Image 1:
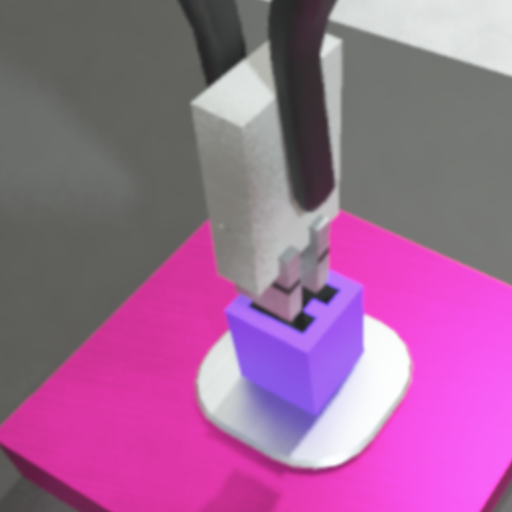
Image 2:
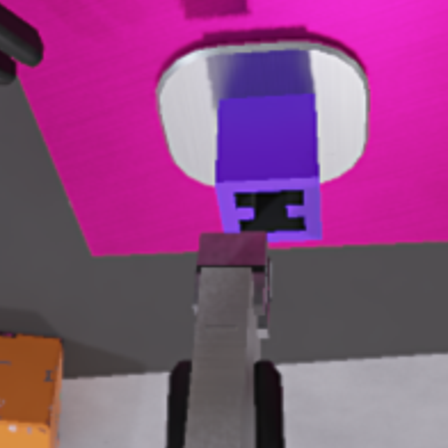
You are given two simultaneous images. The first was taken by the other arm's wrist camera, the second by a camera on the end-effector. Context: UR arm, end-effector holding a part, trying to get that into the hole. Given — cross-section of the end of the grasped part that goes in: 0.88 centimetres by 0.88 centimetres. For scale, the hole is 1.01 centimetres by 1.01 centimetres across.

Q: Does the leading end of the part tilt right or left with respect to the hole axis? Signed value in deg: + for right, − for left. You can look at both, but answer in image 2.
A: 2
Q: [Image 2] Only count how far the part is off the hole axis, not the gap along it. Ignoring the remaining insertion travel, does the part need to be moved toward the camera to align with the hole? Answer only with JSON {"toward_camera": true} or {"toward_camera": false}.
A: {"toward_camera": false}
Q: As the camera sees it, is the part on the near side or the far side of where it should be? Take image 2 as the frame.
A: the near side
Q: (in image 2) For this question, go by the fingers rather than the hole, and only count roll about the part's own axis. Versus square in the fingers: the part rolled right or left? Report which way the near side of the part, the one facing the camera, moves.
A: left
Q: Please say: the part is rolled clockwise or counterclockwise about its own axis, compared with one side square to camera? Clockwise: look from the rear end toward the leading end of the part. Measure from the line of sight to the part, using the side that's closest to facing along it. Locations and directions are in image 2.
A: counterclockwise
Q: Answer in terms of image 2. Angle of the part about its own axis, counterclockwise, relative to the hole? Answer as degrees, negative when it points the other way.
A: 0
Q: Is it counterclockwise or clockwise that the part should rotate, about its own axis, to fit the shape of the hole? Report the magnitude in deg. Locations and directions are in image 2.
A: 0°
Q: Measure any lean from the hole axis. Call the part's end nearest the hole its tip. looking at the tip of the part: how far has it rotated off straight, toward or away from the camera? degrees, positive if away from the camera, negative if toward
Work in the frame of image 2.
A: -3°
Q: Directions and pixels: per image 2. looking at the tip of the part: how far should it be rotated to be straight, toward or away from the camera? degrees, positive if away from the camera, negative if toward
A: +3°
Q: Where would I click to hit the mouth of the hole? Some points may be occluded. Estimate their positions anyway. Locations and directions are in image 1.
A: (294, 298)
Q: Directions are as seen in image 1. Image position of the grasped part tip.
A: (282, 287)
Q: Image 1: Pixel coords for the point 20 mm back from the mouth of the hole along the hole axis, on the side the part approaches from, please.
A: (280, 194)
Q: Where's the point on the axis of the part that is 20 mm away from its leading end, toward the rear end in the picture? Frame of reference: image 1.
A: (275, 165)
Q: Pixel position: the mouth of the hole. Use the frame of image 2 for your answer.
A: (270, 212)
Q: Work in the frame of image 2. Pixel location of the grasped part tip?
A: (236, 249)
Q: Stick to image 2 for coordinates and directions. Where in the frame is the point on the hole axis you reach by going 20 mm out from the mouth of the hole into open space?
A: (270, 329)
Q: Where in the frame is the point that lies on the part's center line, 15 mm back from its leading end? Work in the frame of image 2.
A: (229, 349)
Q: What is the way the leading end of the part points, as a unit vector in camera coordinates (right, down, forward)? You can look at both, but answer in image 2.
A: [0.07, -0.85, 0.52]
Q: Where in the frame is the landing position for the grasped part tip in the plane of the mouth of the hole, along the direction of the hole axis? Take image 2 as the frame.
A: (238, 184)
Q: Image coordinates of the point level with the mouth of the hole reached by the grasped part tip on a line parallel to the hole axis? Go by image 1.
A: (290, 340)
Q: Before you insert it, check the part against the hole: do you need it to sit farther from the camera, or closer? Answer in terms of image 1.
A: Farther
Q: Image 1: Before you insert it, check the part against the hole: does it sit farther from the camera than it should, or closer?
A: Closer
